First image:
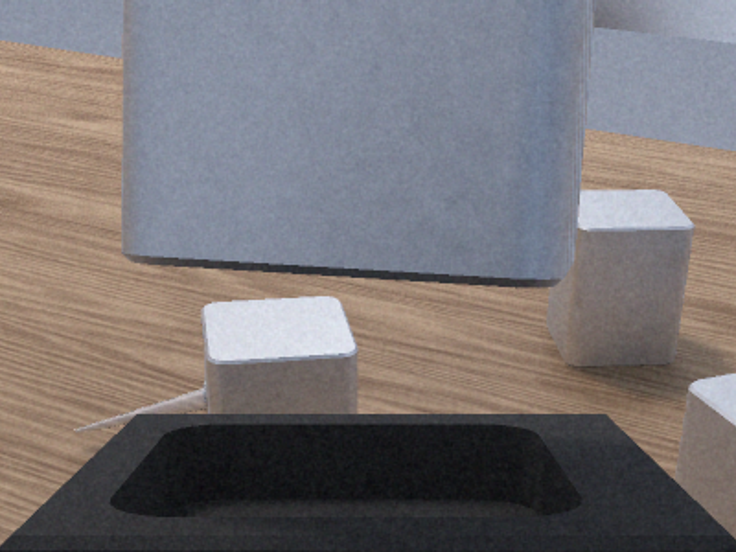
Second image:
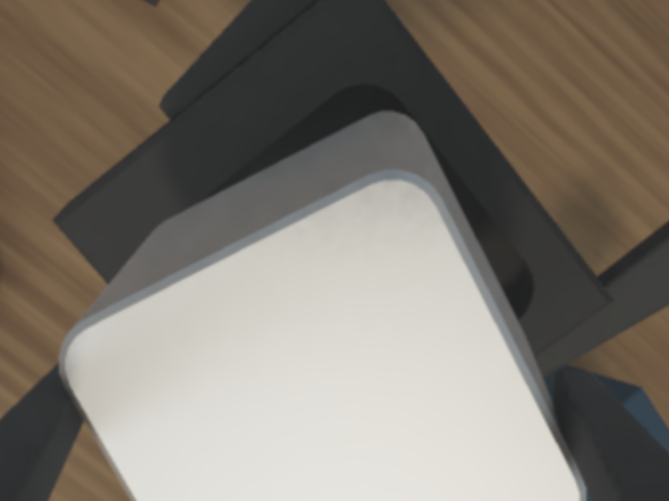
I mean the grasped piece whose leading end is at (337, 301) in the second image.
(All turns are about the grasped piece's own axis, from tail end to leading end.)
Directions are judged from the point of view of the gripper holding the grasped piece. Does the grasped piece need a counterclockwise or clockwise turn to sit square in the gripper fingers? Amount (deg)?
28° clockwise
